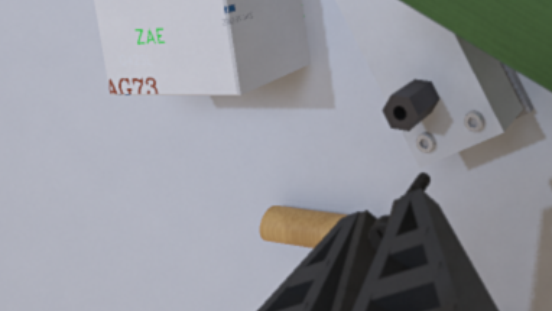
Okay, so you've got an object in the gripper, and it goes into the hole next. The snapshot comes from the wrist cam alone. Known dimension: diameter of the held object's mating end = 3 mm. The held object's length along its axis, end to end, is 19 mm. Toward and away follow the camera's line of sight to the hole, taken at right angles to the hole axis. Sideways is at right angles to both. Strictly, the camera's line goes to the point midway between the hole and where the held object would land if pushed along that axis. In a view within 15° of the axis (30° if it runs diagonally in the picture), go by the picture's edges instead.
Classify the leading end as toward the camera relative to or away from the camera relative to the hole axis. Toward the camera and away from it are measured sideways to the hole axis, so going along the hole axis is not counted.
toward
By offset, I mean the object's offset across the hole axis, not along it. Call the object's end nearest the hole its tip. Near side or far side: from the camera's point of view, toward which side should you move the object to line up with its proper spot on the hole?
Far side
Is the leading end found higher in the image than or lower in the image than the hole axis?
lower
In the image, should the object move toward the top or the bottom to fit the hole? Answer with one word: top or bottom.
top
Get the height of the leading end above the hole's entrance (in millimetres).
17.0 mm
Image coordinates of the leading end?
(424,178)
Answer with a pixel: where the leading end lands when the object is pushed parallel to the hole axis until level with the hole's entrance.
(458,143)
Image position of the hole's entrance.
(399,113)
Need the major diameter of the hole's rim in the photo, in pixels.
16 px
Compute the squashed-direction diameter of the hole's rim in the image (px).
13 px
